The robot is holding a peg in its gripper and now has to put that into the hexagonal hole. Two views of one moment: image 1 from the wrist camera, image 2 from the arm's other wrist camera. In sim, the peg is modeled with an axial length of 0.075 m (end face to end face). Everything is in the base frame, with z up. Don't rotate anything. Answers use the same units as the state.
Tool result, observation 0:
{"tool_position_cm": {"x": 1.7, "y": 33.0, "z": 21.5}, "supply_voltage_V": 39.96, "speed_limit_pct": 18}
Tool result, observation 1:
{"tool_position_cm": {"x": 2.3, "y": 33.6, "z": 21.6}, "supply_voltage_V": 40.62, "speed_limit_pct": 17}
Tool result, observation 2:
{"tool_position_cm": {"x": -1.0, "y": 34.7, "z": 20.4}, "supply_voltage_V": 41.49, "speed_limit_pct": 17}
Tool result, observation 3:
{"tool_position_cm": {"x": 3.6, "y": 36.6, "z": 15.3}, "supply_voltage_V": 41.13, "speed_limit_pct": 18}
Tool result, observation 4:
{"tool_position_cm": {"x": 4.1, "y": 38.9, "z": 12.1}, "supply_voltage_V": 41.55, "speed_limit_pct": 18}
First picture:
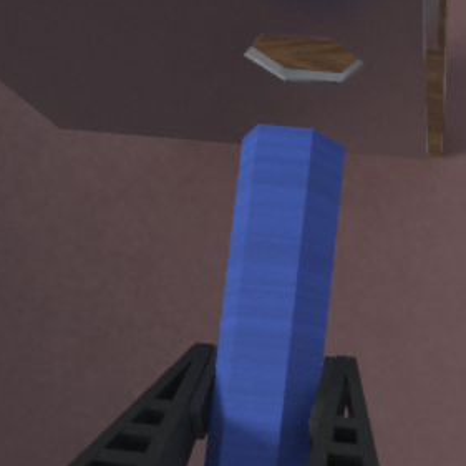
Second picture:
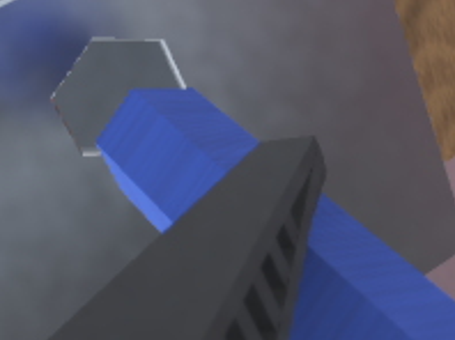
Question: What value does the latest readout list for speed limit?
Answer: 18%
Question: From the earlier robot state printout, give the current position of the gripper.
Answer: {"x": 4.1, "y": 38.9, "z": 12.1}
